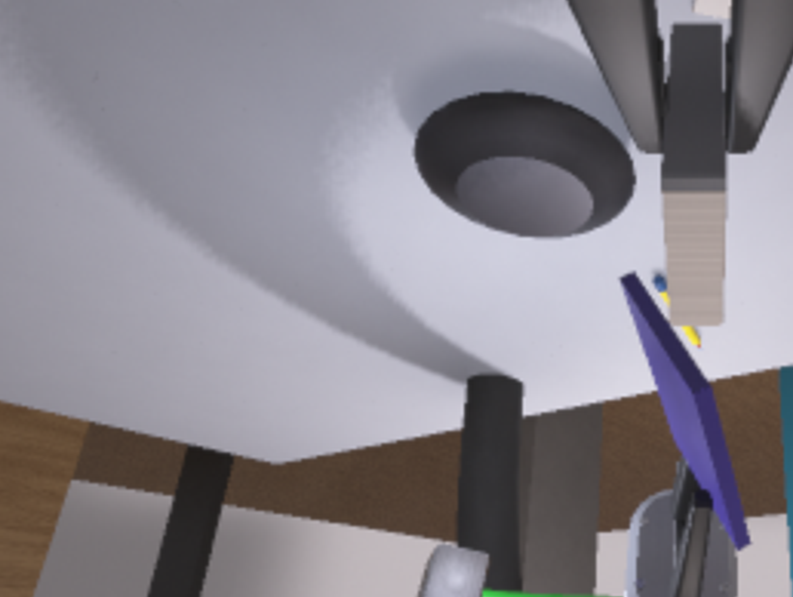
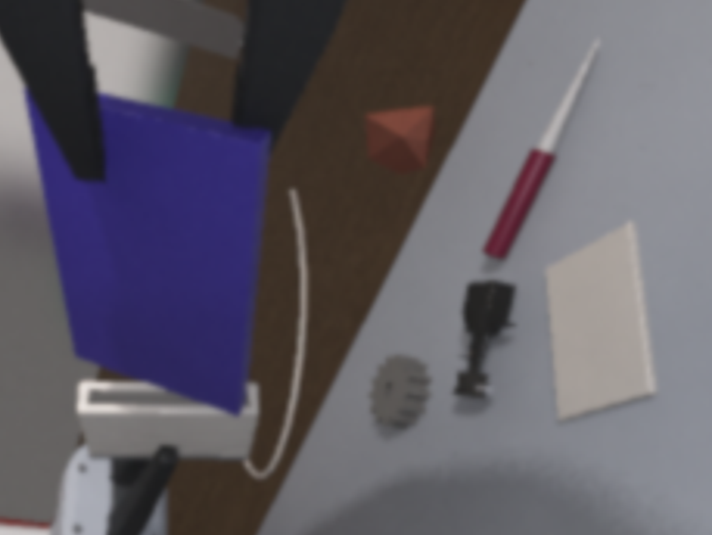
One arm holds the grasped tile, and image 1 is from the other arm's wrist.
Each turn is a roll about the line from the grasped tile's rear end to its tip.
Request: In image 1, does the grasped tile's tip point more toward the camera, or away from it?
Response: toward
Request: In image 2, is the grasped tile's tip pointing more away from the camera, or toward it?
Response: away
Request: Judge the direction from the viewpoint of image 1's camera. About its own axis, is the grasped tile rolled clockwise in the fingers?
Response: no
